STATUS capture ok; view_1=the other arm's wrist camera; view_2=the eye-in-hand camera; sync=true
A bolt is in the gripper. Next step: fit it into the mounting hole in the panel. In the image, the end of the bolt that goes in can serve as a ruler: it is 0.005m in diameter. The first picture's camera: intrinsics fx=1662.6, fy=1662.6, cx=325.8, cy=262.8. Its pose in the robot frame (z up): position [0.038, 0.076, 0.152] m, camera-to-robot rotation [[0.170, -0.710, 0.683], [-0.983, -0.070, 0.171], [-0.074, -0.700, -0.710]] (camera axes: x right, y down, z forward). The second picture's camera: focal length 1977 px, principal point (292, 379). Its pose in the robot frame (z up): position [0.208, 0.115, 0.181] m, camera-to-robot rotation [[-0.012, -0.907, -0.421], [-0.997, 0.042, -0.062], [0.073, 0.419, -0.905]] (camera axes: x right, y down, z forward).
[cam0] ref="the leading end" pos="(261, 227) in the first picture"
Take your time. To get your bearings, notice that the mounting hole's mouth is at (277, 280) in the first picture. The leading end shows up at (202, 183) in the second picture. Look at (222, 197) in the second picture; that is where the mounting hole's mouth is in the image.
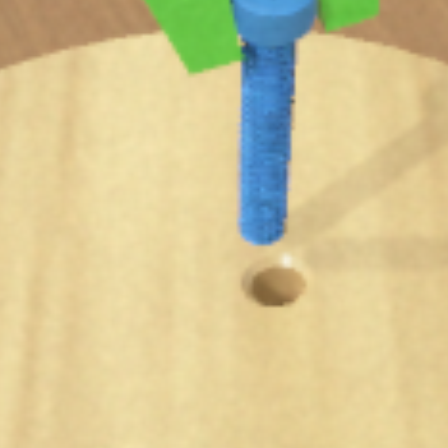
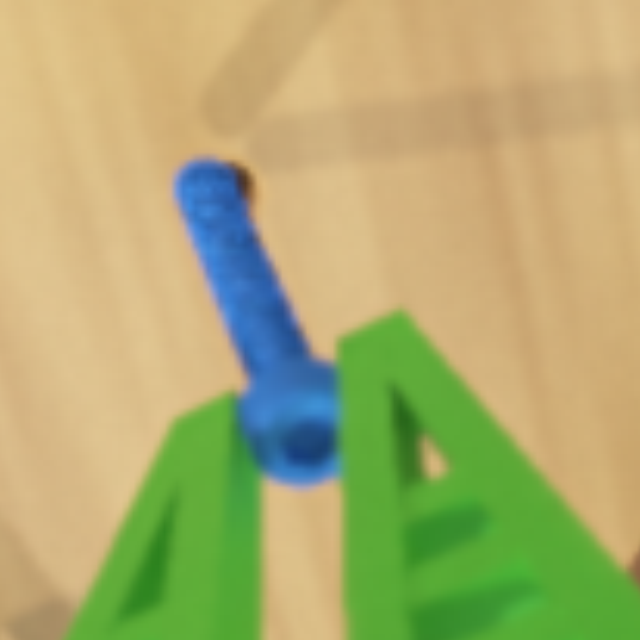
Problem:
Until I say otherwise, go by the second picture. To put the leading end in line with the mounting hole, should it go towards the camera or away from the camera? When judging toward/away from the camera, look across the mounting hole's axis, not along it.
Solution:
Away
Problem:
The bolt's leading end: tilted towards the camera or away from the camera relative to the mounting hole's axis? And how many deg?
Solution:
Towards, 9°
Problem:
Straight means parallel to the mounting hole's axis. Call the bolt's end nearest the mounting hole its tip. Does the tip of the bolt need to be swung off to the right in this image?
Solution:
Yes.
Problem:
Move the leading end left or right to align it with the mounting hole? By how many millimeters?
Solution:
Right, 1.5 mm
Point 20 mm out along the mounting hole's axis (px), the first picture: (257, 134)
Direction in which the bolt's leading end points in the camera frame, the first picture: [-0.06, 0.57, 0.82]
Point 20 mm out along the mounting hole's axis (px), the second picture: (234, 289)
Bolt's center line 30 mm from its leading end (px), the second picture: (289, 390)
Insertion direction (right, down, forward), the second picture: [-0.07, -0.42, 0.91]
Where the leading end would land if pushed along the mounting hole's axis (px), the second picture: (200, 164)
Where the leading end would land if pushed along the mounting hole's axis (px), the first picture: (266, 259)
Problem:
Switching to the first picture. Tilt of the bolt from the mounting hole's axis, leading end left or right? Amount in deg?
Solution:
Left, 6°
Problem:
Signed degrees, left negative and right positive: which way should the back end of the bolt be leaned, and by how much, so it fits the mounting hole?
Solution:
-6°
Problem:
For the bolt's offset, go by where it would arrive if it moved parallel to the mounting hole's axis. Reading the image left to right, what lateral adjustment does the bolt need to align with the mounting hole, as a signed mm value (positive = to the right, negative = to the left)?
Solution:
+0.8 mm
